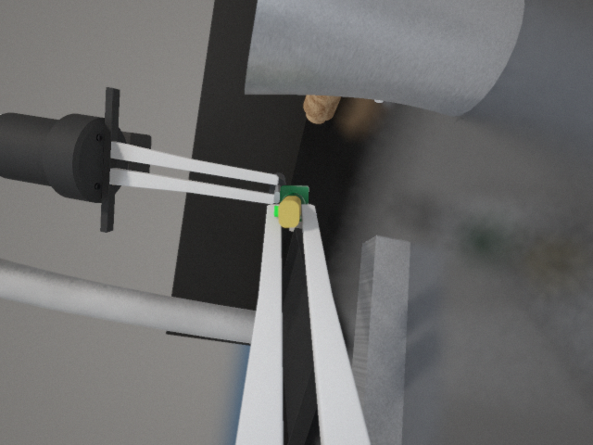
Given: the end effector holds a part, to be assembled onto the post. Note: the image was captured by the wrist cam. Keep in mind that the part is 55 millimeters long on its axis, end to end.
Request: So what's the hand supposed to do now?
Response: Swing the part's tail end 5 degrees right and 4 degrees down in the image, pivoting on its leading end. Twist it 7 degrees clockwise, as seen from its tail end. Move the part 10.4 mm left and 0.8 mm up in the image. Then push it straight on.
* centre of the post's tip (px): (276, 197)
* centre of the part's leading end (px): (295, 202)
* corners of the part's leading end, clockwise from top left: (281, 185), (308, 185), (308, 218), (281, 218)
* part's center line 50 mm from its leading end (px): (289, 212)
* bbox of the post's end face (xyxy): [273, 191, 280, 203]
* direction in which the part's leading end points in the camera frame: [0.05, -0.15, 0.99]
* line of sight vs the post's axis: 9 degrees
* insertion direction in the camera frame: [-0.04, -0.21, 0.98]
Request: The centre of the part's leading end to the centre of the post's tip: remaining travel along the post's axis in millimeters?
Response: Can't tell exactly when looking along the axis: about 0 to 22 mm. A side view would settle it.
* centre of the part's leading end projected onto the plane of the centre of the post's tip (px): (294, 198)
